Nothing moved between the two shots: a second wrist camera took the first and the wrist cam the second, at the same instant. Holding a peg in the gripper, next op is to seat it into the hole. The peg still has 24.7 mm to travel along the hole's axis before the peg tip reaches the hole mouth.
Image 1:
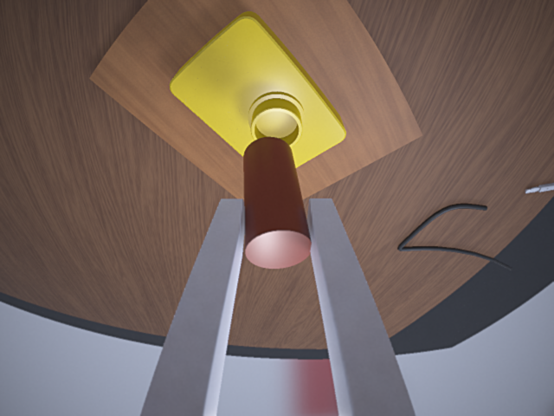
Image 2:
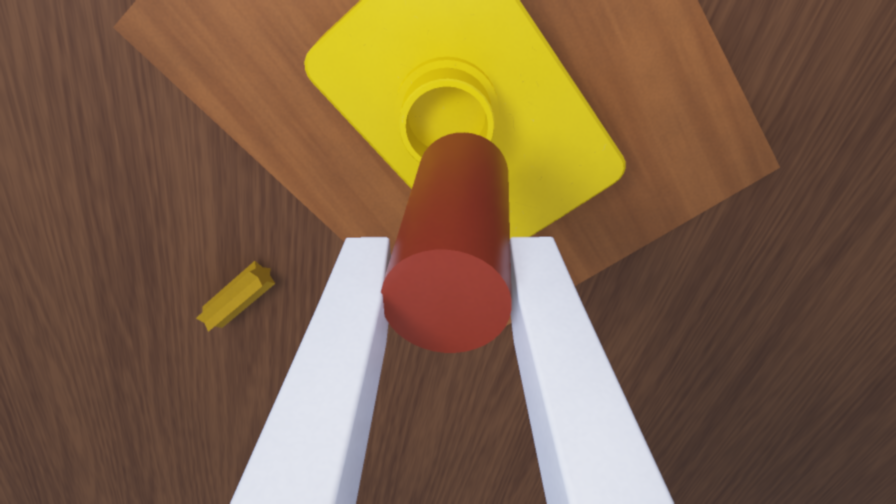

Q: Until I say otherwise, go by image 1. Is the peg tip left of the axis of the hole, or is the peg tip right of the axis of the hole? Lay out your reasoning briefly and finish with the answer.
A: Tip at (268, 157), hole at (276, 130)
Gap along the axis ≈ 24.7 mm
Pushed straight in, it lands at (268, 126)
Its miss has a component of 7.8 px left
Scale that way ≈ 2.03 px/mm
Offset = 7.8 / 2.03 = 3.8 mm
Final answer: left
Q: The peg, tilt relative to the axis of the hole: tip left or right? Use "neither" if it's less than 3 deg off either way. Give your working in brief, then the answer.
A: Tip at (268, 157)
30 mm back along its center line: (274, 209)
If it were straight, that would be at (266, 209)
The difference has a component of 7.3 px right
At about 2.84 px/mm, that's 7.3 / 2.84 = 2.6 mm
Its back end leans asin(2.6 / 30) = 5° that way, so its tip points left
Final answer: left
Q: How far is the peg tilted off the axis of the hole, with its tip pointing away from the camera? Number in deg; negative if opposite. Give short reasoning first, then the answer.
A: If it were straight, the peg would be seen about 38° from end-on
It's seen about 38° from end-on
Its back end leans 38 - 38 = 0°
Final answer: 0
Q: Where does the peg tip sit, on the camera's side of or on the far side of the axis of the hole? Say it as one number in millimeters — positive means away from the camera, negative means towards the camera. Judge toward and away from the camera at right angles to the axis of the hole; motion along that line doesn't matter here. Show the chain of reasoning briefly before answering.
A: Image 1: tip at (268, 157), hole at (276, 130)
Image 2: tip at (463, 175), hole at (446, 127)
Let g be the gap along the axis, d the offset away from image 1's camera, and s the offset to the right in image 1
s ≈ -3.8 mm
In image 1 it looks 11.2 mm out along the axis: 0.54 g + 0.84 d + 0.02 s = 11.2
In image 2 it looks 10.9 mm out along the axis: 0.35 g - 0.94 d - 0.01 s = 10.9
Solving: g = 24.6 mm, d = -2.4 mm
Final answer: -2.4
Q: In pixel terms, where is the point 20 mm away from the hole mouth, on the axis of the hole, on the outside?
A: (276, 154)
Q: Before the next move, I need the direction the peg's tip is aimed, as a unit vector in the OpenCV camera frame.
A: [-0.09, -0.73, 0.68]
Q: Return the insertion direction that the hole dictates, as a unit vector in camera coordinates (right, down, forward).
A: [0.00, -0.73, 0.68]
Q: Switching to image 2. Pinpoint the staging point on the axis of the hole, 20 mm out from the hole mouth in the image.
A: (446, 158)
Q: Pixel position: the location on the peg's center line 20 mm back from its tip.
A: (457, 218)
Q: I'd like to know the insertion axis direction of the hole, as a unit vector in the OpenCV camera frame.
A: [0.00, -0.56, 0.83]
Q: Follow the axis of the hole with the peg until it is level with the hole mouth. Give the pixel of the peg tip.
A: (460, 135)
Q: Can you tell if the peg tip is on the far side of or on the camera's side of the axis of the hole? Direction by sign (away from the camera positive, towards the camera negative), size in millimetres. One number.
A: +2.4
